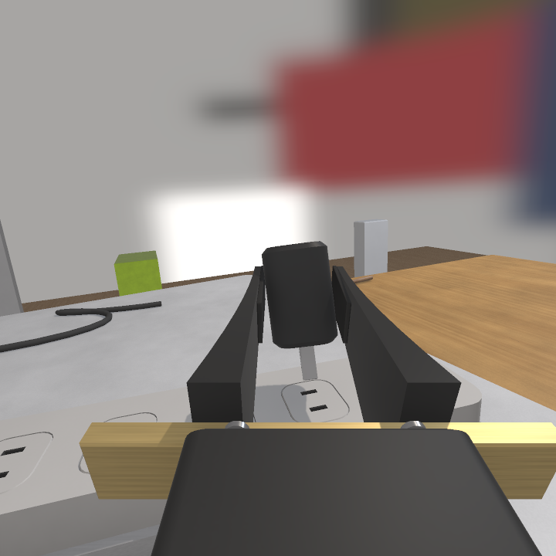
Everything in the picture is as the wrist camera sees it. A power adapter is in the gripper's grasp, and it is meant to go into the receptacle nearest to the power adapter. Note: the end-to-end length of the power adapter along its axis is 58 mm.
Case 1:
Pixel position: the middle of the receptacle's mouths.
[313, 399]
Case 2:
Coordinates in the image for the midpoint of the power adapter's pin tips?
[309, 374]
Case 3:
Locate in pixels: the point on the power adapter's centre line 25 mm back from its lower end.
[302, 319]
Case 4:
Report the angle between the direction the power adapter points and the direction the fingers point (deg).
113 degrees
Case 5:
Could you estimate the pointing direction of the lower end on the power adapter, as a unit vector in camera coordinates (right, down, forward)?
[0.13, 0.99, 0.03]
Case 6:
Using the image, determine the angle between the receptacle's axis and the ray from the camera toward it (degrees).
56 degrees
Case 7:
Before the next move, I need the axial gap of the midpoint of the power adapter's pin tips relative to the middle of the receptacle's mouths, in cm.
1.16 cm
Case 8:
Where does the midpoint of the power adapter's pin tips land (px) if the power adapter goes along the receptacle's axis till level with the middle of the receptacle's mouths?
[310, 397]
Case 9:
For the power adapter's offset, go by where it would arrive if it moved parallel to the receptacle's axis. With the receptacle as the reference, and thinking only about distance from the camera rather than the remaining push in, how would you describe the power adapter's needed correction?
Closer to the camera
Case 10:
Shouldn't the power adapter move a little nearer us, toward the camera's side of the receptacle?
Yes
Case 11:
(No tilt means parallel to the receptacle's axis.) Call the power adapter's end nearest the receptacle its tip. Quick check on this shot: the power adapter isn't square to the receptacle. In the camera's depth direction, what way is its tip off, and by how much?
Toward the camera, 11°
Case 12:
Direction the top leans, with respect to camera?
Away from the camera.
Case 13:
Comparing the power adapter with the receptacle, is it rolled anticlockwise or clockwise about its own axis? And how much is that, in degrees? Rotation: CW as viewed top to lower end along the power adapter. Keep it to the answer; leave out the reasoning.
clockwise, 14 degrees
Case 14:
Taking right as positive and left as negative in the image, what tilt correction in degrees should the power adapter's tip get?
-5°
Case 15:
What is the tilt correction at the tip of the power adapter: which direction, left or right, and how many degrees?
Left, 5°
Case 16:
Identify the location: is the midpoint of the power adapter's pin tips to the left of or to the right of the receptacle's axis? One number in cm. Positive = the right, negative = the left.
-0.13
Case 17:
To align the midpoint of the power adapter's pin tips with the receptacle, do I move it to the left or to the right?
right
